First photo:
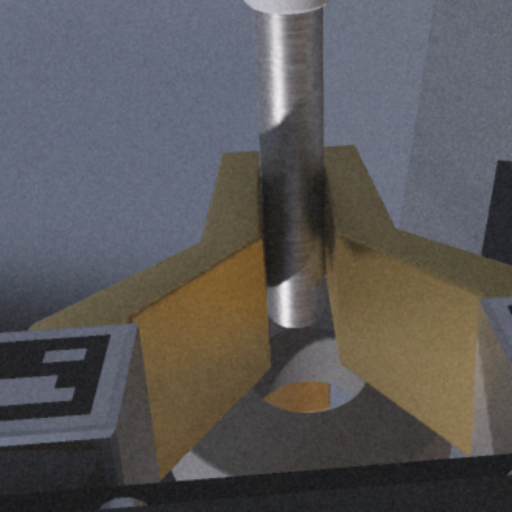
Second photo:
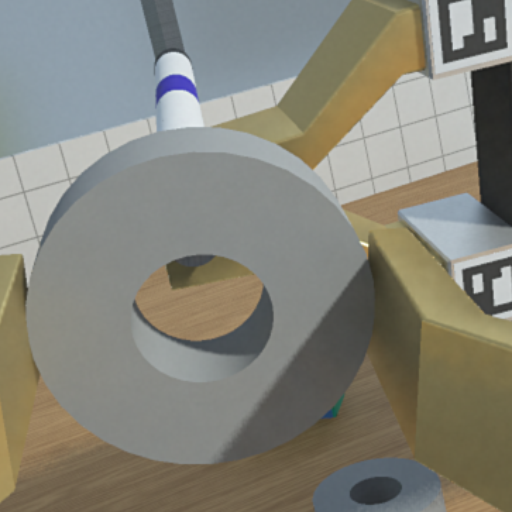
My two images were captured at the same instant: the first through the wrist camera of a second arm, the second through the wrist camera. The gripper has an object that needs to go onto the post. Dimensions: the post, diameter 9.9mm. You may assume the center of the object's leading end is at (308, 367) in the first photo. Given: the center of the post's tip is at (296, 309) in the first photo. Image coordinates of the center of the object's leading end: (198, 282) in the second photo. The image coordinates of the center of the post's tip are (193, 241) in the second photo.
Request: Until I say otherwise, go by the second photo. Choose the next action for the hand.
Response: It's lined up and straight, so guide it straight on.
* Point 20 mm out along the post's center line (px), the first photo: (299, 395)
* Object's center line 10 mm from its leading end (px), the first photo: (308, 408)
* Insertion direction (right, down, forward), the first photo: [-0.01, -0.88, -0.48]
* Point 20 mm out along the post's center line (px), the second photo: (198, 289)
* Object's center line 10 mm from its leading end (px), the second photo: (201, 309)
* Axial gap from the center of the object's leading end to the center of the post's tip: 14 mm
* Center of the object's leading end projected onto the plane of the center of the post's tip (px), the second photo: (194, 250)
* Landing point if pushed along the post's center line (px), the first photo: (306, 307)
